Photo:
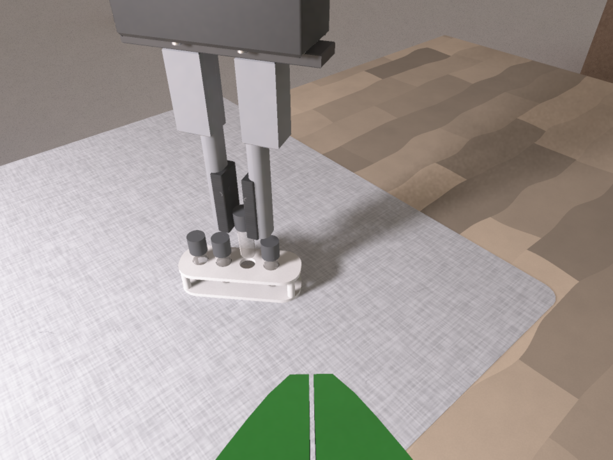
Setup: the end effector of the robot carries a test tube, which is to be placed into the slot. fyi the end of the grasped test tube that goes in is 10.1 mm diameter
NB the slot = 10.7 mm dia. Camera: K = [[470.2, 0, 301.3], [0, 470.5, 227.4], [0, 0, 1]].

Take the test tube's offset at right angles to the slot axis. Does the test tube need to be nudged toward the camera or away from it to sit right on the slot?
Toward it
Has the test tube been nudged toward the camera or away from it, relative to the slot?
Away from it
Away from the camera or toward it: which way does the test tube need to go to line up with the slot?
toward
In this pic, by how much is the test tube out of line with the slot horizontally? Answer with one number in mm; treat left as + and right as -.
-1.2 mm
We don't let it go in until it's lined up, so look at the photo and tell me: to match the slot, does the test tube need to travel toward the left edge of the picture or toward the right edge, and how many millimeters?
Toward the left edge, 1.2 mm
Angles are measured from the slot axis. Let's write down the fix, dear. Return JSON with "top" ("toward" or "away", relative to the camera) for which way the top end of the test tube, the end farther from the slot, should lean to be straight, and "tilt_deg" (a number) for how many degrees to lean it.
{"top": "away", "tilt_deg": 2}
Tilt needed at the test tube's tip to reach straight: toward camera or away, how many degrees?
Toward, 2°
